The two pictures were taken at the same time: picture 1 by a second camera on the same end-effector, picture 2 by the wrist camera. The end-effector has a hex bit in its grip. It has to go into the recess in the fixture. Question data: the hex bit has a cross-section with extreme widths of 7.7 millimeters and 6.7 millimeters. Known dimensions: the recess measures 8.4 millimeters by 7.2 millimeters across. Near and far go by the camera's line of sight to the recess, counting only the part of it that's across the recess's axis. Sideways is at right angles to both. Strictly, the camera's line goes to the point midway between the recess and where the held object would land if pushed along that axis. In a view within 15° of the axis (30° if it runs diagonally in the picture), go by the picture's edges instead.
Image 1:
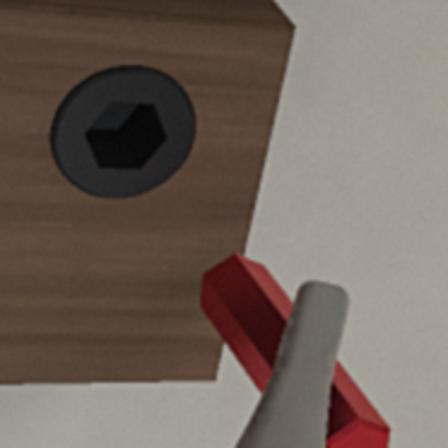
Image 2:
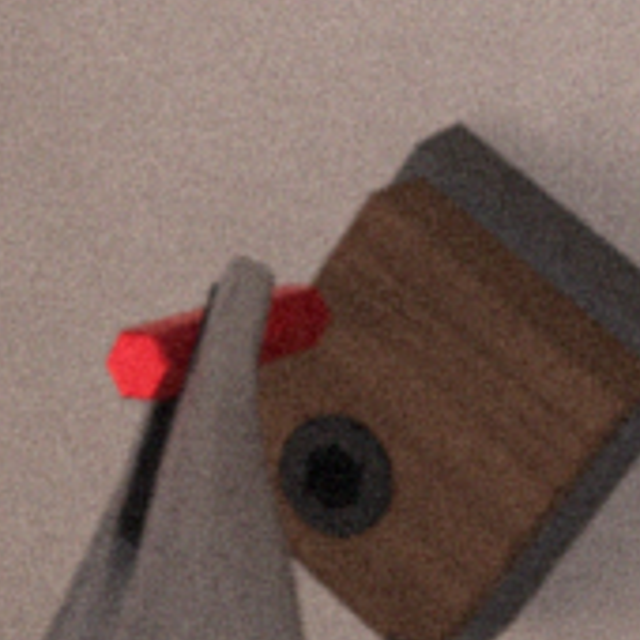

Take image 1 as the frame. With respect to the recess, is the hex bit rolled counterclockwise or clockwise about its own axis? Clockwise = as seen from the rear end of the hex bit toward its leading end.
Clockwise
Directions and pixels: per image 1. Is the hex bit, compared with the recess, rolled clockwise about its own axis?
Yes
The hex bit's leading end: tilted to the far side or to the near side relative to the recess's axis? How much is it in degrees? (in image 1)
Near side, 2 degrees
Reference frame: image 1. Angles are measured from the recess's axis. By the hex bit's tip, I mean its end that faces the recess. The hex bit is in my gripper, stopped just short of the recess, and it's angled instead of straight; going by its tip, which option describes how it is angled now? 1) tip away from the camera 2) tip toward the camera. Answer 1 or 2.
2
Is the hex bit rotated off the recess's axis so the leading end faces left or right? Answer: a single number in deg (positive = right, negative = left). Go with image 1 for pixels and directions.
-3
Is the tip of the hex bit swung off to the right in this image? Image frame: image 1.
No.
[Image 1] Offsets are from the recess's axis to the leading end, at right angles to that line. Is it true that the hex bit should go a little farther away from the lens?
No
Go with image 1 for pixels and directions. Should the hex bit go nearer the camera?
Yes
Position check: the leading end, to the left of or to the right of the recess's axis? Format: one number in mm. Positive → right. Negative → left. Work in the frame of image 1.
1.4
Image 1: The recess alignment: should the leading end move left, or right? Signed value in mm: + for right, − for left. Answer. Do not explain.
-1.4
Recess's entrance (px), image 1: [126, 136]
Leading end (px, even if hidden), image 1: [230, 283]
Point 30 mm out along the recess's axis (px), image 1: [216, 290]
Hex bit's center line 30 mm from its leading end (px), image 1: [351, 447]
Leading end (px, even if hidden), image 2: [304, 313]
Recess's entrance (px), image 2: [332, 477]
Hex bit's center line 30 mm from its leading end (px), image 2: [143, 363]
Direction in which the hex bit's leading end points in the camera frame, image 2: [0.44, -0.05, 0.90]
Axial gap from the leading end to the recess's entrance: 2.9 mm
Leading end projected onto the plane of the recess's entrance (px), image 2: [316, 308]
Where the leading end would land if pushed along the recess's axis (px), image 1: [221, 269]
